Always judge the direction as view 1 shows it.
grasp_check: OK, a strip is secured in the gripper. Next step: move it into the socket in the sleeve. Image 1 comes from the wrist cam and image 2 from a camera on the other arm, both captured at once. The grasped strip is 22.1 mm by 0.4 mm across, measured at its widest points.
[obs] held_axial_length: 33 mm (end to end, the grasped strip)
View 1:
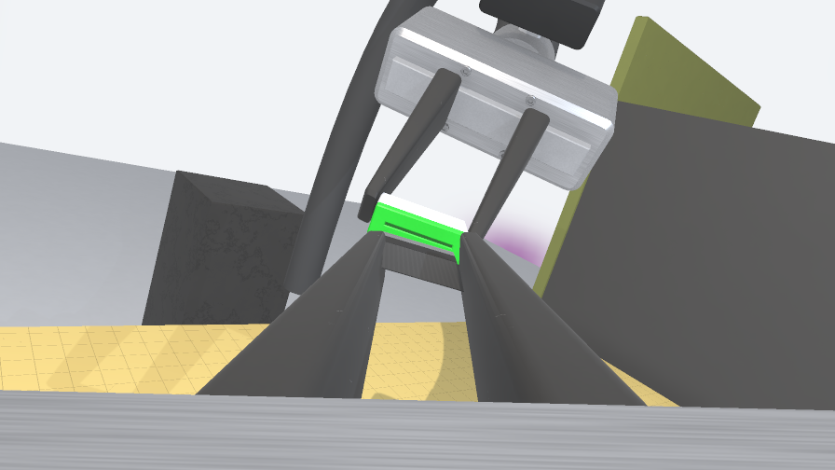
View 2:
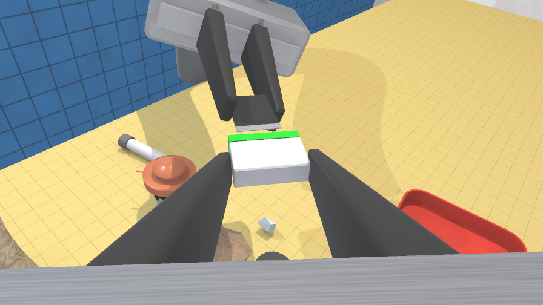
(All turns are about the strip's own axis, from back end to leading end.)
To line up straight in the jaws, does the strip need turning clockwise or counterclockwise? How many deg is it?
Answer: counterclockwise, 17°

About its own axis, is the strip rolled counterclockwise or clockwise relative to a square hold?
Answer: clockwise

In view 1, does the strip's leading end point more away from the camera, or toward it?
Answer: away
